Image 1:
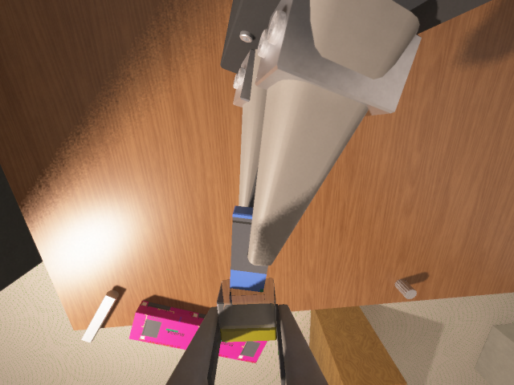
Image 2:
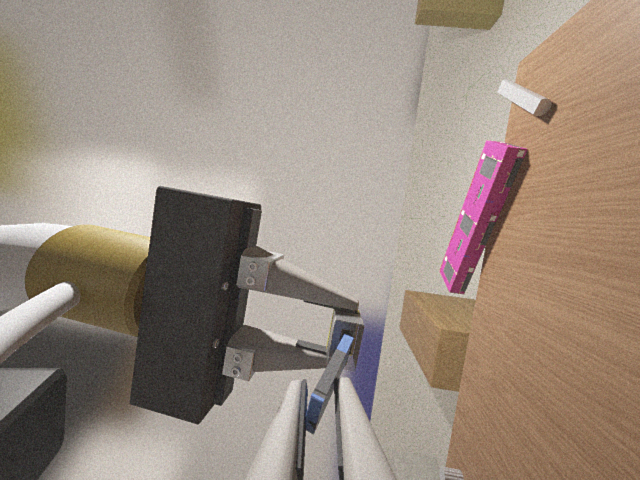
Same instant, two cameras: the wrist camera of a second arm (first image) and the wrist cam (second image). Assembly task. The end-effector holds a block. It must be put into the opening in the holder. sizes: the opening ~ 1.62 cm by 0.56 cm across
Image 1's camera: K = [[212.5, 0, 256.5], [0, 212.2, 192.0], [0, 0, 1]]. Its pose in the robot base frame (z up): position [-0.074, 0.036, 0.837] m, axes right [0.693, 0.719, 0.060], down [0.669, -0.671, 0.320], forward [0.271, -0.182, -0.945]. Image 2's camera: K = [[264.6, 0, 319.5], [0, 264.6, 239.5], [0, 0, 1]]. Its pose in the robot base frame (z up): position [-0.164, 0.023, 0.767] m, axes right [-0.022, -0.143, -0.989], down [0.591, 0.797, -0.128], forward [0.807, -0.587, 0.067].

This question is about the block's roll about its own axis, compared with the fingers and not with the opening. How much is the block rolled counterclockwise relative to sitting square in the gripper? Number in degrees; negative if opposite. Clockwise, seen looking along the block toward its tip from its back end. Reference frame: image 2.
-18.6

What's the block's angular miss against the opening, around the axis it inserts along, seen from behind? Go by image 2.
4.0 degrees clockwise

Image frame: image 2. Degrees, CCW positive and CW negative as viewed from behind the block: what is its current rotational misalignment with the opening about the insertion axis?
-4.0°

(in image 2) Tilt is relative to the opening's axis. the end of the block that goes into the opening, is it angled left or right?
right

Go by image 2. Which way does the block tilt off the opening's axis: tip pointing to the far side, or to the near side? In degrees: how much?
Near side, 2.1°

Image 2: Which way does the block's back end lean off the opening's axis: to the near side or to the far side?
Far side

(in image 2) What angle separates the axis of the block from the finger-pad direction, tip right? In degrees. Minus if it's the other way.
19.5
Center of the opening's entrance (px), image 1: (246, 289)
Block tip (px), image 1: (247, 286)
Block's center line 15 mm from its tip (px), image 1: (249, 265)
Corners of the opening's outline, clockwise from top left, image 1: (230, 285), (263, 284), (264, 293), (229, 294)
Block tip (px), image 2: (345, 348)
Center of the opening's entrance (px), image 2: (345, 346)
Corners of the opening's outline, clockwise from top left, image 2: (343, 330), (353, 332), (347, 361), (337, 359)
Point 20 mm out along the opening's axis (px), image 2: (348, 367)
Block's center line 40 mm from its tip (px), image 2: (317, 405)
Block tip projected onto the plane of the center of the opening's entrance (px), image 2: (345, 346)
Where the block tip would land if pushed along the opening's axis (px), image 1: (247, 289)

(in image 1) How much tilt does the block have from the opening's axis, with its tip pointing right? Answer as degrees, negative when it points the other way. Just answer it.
-6.2

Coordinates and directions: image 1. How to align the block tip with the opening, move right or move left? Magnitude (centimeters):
Left, 0.02 cm
